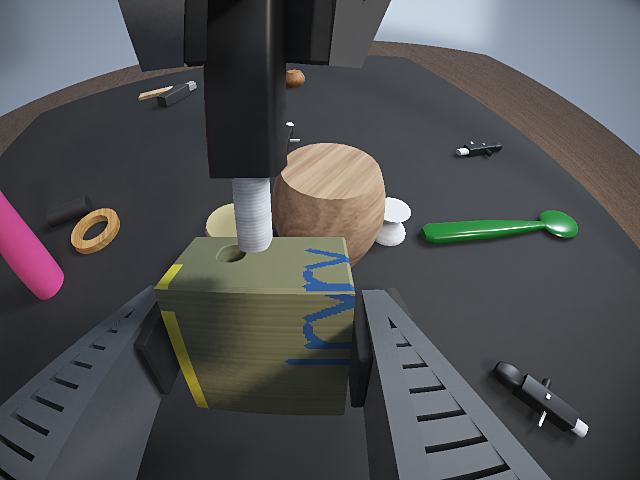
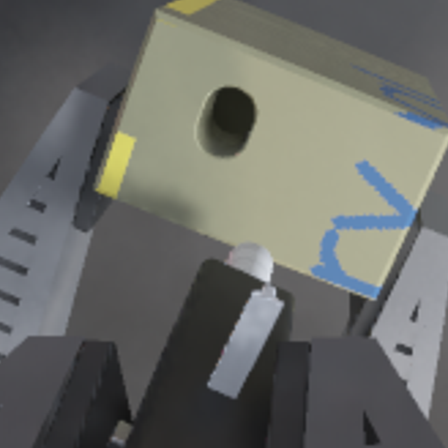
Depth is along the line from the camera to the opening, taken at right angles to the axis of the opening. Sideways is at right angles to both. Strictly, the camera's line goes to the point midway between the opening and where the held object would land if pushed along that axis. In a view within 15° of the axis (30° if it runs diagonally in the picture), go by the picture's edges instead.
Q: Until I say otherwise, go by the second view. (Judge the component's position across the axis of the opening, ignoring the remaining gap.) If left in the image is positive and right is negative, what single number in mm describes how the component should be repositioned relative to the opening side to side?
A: +7.4 mm

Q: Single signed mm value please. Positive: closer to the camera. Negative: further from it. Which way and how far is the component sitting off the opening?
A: -10.5

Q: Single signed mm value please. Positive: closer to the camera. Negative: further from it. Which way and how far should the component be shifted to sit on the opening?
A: 10.5
